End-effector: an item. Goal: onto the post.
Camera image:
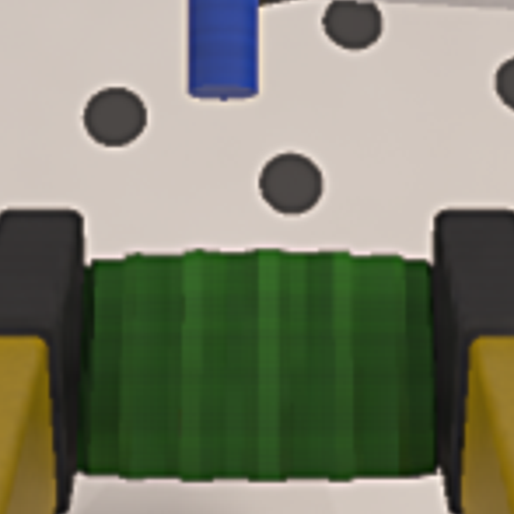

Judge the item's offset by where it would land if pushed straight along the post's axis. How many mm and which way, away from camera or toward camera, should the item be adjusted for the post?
7.4 mm away from the camera.

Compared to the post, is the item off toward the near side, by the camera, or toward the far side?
Toward the near side, 7.4 mm.

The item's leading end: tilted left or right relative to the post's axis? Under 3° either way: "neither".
neither

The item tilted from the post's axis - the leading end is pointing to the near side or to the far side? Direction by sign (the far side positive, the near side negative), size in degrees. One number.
0.0

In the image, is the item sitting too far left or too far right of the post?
Right
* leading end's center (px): (258, 265)
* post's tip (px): (222, 93)
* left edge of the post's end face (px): (186, 93)
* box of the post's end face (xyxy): [186, 85, 258, 100]
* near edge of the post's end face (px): (221, 85)
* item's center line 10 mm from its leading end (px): (258, 388)
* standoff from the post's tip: 16.5 mm
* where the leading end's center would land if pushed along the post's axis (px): (258, 75)
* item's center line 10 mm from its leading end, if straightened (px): (258, 388)
